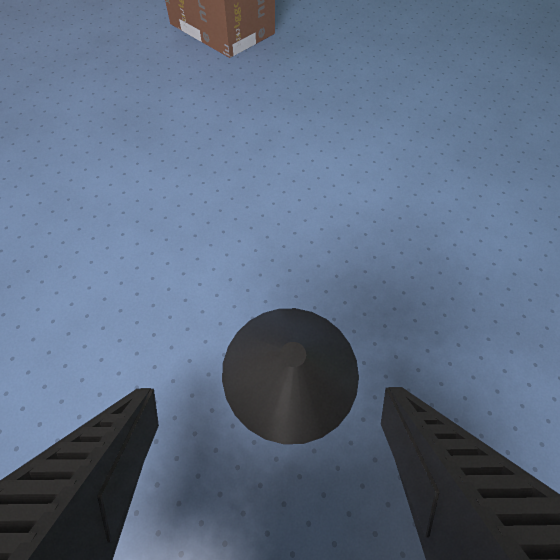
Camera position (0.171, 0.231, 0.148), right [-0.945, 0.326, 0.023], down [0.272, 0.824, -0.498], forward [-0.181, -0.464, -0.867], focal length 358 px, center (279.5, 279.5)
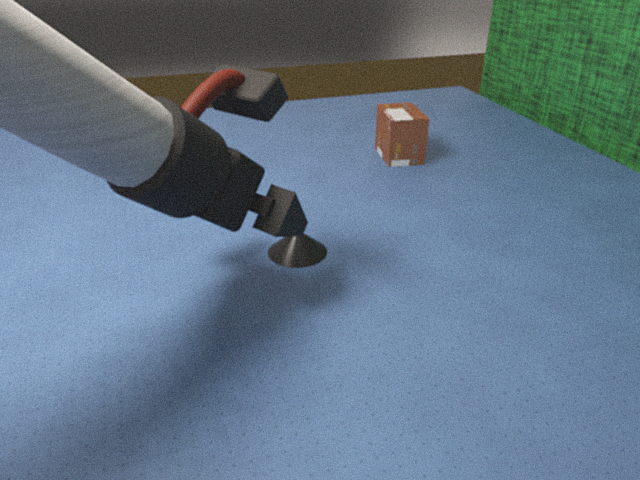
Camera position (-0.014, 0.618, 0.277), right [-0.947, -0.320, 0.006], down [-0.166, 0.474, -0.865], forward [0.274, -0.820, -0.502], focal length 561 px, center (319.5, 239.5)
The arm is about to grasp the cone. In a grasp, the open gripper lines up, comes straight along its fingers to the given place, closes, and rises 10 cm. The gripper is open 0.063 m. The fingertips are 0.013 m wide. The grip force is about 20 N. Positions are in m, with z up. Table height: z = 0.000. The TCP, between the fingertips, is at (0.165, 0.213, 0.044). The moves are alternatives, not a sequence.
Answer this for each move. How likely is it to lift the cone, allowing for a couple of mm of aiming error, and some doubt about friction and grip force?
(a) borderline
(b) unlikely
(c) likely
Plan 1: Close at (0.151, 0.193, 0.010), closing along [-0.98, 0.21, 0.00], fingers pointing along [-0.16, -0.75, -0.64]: b
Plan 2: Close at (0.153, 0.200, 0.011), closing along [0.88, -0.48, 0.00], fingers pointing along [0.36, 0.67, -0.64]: b
